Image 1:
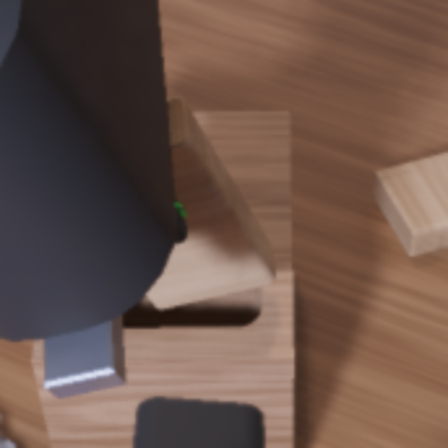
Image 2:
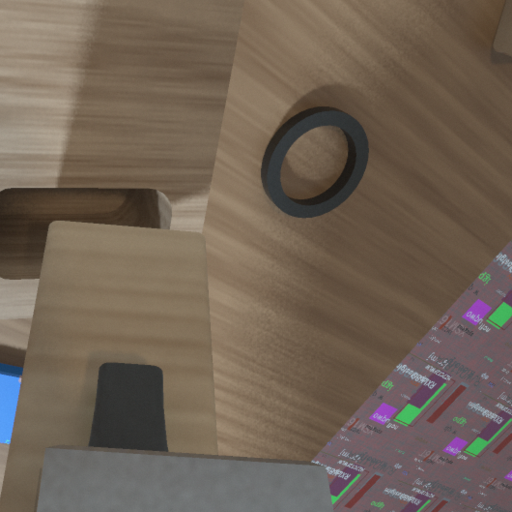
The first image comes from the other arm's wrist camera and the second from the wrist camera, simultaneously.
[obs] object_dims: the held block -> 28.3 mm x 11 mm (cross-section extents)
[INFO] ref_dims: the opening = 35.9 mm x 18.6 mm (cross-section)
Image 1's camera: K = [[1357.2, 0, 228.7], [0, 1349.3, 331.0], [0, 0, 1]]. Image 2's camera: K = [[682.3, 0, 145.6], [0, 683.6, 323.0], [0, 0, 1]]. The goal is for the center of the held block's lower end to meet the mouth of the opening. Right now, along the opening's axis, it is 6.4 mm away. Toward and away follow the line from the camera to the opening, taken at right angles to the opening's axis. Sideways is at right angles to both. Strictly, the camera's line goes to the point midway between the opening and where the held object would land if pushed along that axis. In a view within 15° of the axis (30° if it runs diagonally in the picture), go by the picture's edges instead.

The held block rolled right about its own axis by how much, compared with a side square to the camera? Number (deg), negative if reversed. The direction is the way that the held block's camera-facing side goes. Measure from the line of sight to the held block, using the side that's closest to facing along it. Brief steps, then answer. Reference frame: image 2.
Across its tip, its midline runs from x=52, y=241 to x=199, y=253
Square to the camera, that would run from x=52, y=242 to x=199, y=252
So it's rolled about 1° right
Answer: 1
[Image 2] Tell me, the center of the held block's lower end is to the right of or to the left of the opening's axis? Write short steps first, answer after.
Tip at x=126, y=247, opening at x=79, y=234
Gap along the axis ≈ 6.4 mm
Pushed straight in, it lands at x=117, y=232
Its miss has a component of 34.5 px right
Scale that way ≈ 5.26 px/mm
Offset = 34.5 / 5.26 = 6.6 mm
Answer: right
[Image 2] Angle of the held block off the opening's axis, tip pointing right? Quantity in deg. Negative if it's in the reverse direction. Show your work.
Tip at x=126, y=247
20 mm back along its center line: x=121, y=328
If it were straight, that would be at x=158, y=304
The difference has a component of 43.9 px left
At about 6.14 px/mm, that's 43.9 / 6.14 = 7.1 mm
Its back end leans asin(7.1 / 20) = 21° that way, so its tip points right
Answer: 21
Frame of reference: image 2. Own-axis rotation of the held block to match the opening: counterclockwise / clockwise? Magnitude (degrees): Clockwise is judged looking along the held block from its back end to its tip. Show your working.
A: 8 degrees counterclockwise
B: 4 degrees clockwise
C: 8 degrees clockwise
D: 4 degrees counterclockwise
Across its tip, its midline runs from x=52, y=241 to x=199, y=253
Matched to the opening, that would run from x=52, y=237 to x=198, y=257
So it's rolled about 4° counterclockwise
Answer: B
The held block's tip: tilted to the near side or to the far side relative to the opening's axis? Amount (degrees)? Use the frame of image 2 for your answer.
6 degrees to the near side
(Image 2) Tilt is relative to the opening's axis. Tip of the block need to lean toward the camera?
No
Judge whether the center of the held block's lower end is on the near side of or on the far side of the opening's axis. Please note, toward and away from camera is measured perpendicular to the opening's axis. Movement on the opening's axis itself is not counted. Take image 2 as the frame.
far side
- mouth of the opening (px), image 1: x=182, y=296
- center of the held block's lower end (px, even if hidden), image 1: x=213, y=276
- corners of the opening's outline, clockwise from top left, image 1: x=106, y=267, x=261, y=266, x=261, y=327, x=99, y=328
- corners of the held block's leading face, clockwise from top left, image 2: x=51, y=220, x=203, y=232, x=195, y=273, x=52, y=261
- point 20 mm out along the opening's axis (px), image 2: x=104, y=288
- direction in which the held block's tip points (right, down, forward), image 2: [0.02, -0.74, 0.67]
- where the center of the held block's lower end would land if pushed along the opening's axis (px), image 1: x=214, y=295
